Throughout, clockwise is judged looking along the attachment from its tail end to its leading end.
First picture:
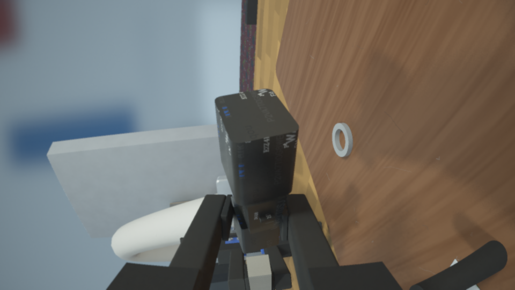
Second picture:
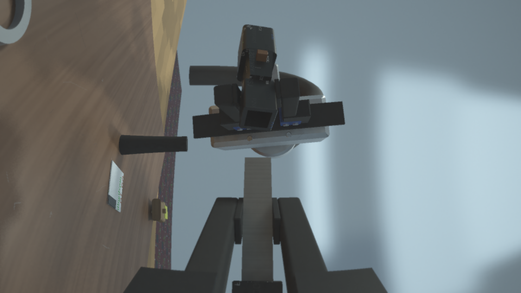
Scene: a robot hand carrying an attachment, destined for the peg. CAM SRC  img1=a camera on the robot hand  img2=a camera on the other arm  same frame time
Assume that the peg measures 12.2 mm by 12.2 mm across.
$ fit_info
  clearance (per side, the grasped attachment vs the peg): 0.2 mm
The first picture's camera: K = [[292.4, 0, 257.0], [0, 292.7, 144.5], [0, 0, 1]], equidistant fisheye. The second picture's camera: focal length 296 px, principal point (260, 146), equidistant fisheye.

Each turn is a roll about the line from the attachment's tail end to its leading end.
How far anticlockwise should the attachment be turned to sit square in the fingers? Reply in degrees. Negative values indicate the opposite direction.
-18
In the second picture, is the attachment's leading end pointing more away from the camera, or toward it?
Toward
